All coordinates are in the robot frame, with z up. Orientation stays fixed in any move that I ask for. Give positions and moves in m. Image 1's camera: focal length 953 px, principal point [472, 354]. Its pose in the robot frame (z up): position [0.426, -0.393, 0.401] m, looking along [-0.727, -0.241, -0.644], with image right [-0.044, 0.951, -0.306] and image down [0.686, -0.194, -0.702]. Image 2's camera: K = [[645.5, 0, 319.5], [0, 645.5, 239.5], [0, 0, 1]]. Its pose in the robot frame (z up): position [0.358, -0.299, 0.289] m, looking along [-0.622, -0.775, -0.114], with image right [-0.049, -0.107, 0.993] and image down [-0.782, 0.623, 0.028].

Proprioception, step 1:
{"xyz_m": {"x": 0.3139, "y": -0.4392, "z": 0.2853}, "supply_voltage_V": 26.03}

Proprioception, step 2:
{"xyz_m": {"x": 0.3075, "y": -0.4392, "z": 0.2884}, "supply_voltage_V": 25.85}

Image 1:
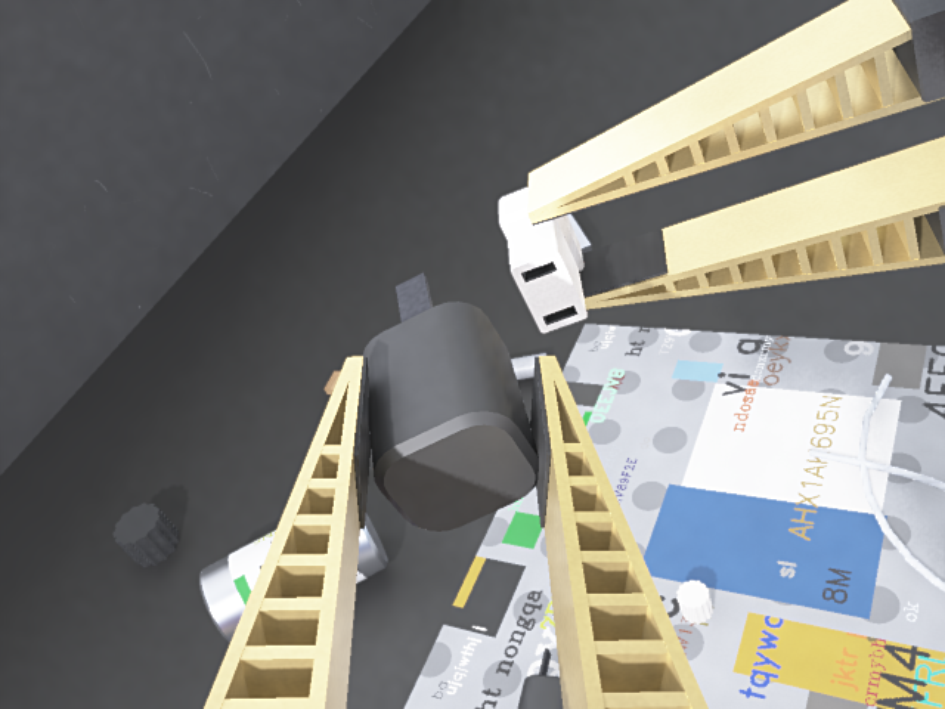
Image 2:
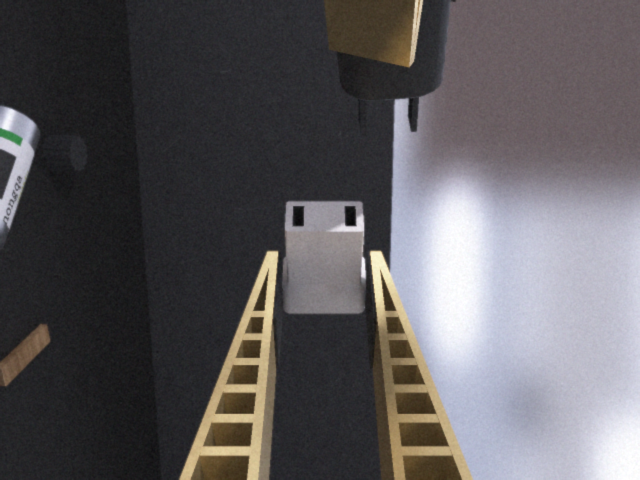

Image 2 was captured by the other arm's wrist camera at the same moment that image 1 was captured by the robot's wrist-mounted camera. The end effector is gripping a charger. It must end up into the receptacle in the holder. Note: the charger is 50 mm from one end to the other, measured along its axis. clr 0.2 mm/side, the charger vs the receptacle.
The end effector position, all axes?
{"x": 0.3075, "y": -0.4392, "z": 0.2884}
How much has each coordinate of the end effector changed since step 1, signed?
{"x": -0.0064, "y": 0.0000, "z": 0.0031}
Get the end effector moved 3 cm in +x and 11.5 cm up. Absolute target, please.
{"x": 0.3375, "y": -0.4392, "z": 0.4034}
